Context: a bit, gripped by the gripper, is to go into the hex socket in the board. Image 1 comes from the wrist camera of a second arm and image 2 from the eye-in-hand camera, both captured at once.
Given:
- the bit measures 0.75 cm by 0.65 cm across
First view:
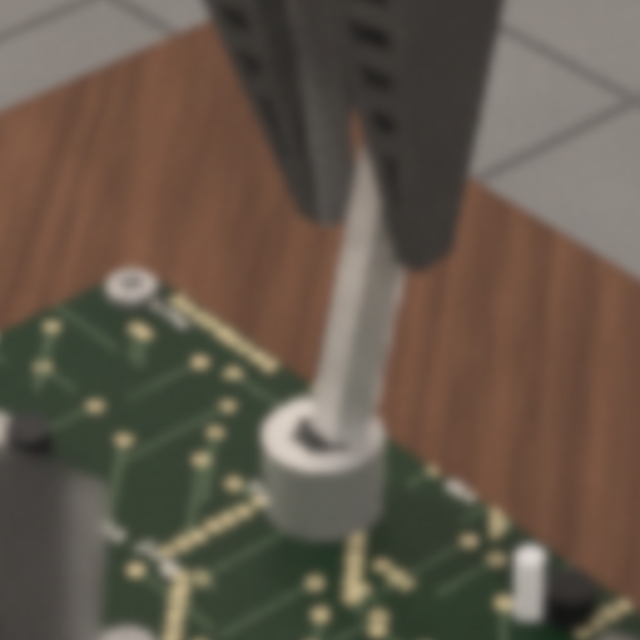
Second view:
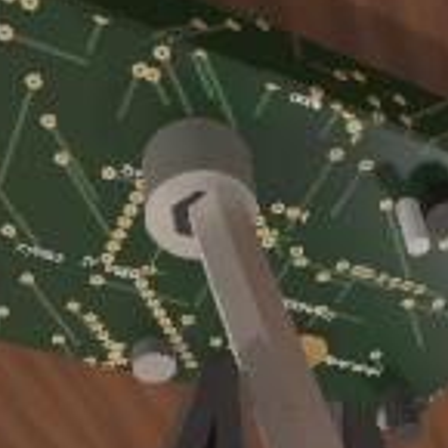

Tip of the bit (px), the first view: [341, 427]
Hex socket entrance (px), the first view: [323, 434]
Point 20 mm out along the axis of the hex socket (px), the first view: [321, 286]
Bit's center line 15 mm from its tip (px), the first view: [361, 321]
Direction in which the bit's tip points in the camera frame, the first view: [-0.15, 0.71, 0.69]
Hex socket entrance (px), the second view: [201, 216]
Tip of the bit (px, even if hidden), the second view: [216, 212]
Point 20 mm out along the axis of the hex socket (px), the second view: [214, 340]
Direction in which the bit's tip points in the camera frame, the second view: [-0.27, -0.75, 0.61]
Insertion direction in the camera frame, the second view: [-0.12, -0.79, 0.60]
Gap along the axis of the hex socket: 0.6 mm
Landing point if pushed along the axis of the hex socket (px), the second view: [215, 208]
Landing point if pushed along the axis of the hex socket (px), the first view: [341, 432]
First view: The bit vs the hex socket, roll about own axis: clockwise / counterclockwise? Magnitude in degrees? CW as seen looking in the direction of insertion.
2° counterclockwise
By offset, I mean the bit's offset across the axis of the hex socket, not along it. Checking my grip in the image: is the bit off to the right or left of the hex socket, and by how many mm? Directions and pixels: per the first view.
Right, 2.0 mm
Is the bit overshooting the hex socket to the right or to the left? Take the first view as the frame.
right
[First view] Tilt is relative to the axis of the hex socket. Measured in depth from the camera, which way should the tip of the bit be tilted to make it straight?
Toward the camera
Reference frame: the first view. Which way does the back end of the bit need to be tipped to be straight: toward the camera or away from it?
The back end needs to be tipped away from the camera.
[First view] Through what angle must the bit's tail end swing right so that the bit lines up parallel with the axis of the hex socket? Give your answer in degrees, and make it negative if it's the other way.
-9
